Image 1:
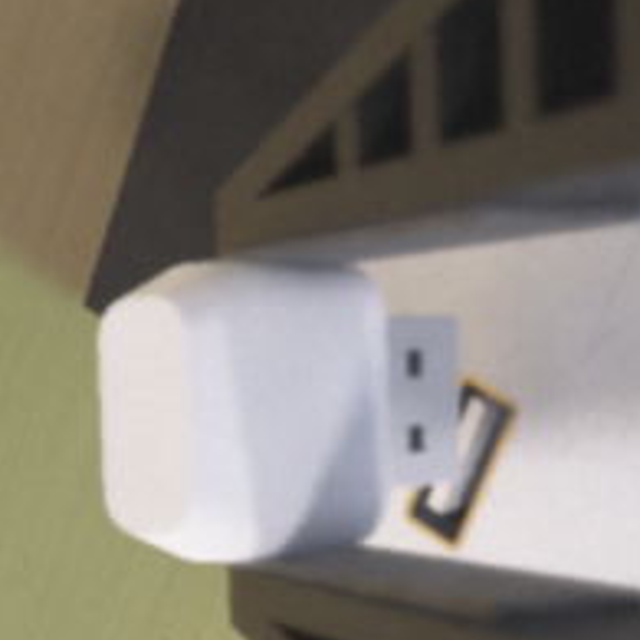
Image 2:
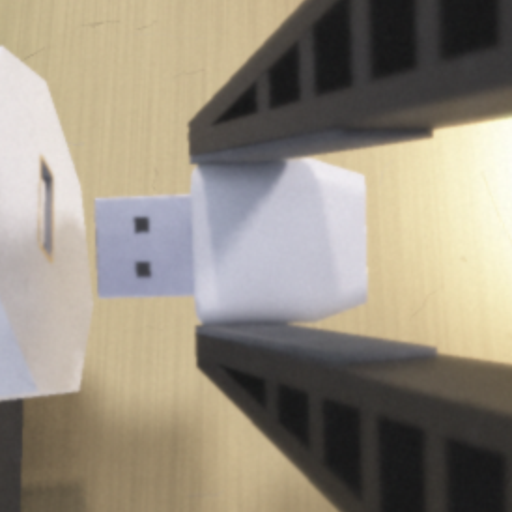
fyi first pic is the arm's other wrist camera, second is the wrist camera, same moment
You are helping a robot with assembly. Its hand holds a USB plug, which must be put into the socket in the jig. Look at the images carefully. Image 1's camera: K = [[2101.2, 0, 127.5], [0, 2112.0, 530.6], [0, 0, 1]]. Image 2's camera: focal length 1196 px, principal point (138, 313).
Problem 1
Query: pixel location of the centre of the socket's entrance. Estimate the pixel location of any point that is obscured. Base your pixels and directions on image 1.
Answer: (459, 463)

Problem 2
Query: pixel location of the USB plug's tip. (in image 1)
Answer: (434, 398)

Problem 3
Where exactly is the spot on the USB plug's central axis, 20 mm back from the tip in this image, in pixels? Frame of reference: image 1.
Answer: (262, 409)

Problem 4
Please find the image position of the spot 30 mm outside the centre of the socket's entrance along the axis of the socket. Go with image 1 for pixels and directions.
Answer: (216, 538)

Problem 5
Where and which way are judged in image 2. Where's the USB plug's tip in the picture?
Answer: (99, 248)

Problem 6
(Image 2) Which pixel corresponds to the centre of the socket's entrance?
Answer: (46, 208)

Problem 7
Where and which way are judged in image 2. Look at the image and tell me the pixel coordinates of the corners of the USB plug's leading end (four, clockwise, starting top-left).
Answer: (93, 198), (101, 198), (105, 296), (97, 299)

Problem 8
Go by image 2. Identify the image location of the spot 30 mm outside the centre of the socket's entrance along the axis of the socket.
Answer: (287, 171)

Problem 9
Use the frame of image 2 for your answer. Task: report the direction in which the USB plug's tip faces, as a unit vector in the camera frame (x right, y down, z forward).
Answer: [-0.98, 0.02, 0.19]

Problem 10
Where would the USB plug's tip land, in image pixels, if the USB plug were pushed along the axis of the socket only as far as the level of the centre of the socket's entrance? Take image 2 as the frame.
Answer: (46, 255)

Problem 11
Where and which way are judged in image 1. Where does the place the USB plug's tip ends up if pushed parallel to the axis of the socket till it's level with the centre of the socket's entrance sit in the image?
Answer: (483, 386)

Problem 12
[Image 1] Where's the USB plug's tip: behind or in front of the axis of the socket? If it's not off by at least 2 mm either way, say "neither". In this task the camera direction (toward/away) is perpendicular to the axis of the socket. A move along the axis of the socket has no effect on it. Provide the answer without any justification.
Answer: In front

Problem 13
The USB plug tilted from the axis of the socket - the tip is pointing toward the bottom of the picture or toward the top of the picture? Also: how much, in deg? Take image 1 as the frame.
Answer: 6° down

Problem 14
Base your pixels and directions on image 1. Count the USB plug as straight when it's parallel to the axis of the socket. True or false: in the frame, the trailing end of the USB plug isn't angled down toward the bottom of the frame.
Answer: True

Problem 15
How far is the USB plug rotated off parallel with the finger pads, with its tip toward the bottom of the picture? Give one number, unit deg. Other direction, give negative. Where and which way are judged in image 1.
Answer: 0

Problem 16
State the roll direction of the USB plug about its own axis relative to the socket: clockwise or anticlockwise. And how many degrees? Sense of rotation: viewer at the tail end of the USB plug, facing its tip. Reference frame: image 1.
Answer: 31° anticlockwise

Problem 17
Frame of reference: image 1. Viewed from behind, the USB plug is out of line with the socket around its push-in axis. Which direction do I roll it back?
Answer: Clockwise

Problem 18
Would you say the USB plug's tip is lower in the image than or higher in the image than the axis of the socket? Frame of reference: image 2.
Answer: Lower

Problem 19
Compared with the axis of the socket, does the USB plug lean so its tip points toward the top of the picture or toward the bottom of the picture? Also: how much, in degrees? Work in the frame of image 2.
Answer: 6° up

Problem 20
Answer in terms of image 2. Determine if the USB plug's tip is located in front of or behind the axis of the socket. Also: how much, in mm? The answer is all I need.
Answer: 2.8 mm in front

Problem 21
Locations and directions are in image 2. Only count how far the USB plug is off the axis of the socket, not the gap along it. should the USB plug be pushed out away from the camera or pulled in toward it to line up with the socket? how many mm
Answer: pushed out away from the camera, 2.8 mm
